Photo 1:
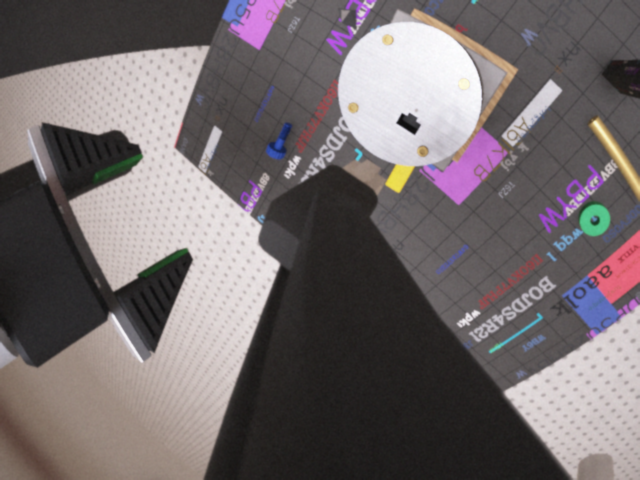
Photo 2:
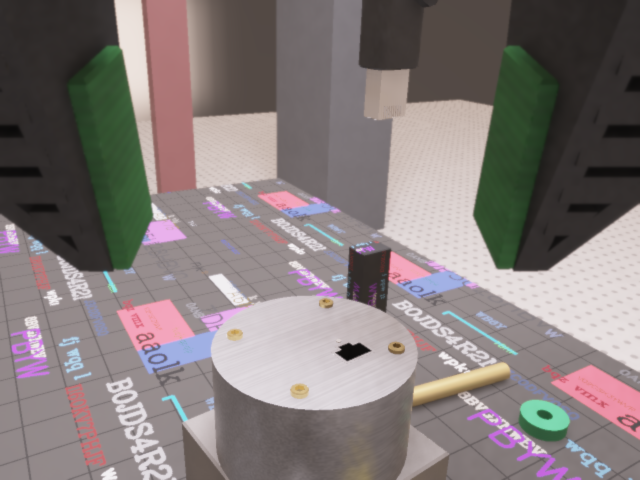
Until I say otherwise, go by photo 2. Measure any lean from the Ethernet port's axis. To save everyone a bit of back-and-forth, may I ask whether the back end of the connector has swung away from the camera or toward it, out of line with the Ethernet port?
Toward
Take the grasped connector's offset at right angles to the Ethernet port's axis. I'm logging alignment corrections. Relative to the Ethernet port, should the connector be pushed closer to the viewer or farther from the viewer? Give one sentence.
It should be pushed closer to the viewer.
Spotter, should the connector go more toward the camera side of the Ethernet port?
Yes
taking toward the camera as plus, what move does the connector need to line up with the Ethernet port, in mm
+5 mm
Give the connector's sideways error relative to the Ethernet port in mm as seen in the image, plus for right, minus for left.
+5 mm
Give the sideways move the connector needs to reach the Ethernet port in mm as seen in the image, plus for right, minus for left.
-5 mm
